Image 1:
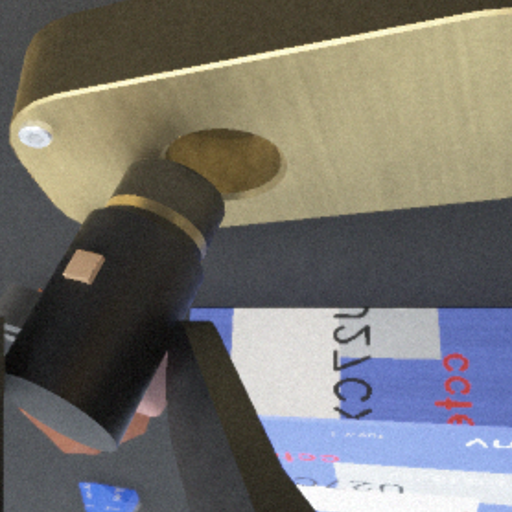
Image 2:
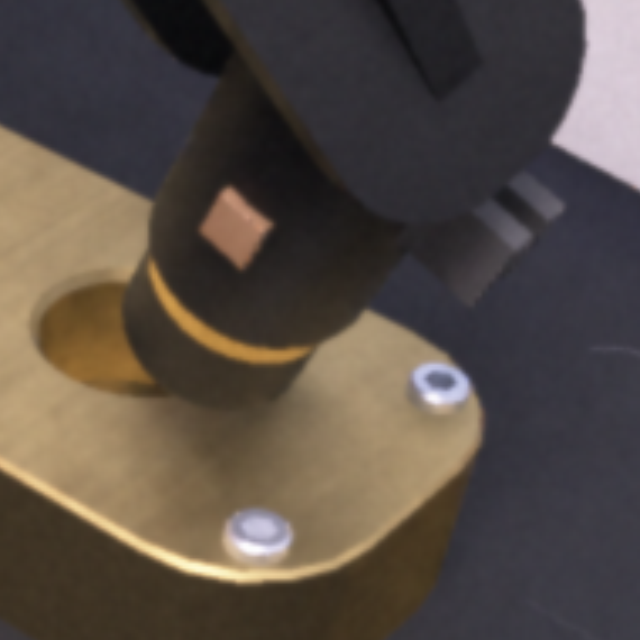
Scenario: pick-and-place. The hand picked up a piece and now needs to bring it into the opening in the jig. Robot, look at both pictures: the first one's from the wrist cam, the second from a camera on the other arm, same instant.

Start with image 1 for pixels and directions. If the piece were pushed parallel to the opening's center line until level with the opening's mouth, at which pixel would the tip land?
(178, 174)
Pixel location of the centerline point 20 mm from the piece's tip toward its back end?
(106, 318)
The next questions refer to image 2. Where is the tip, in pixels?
(209, 334)
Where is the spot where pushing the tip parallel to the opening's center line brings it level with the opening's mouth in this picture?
(204, 361)
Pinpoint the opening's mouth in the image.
(136, 330)
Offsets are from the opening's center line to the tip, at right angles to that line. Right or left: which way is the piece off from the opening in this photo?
It's off to the right.
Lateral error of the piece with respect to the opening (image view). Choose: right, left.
Right
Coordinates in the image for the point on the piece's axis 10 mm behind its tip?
(266, 244)
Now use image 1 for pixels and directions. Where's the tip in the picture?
(176, 189)
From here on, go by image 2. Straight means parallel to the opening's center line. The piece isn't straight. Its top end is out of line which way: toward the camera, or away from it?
toward
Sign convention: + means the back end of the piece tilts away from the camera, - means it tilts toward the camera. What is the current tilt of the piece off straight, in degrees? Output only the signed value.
-14
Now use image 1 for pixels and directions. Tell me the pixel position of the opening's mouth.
(221, 166)
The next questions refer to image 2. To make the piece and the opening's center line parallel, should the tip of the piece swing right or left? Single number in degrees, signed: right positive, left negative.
15
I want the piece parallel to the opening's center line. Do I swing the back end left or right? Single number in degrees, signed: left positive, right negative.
15
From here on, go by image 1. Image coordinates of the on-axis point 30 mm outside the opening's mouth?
(206, 388)
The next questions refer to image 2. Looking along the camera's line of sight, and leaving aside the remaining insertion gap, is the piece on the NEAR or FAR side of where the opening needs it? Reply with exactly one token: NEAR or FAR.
NEAR
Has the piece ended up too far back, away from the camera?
No
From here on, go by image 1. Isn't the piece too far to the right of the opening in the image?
No
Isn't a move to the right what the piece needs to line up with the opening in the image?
Yes
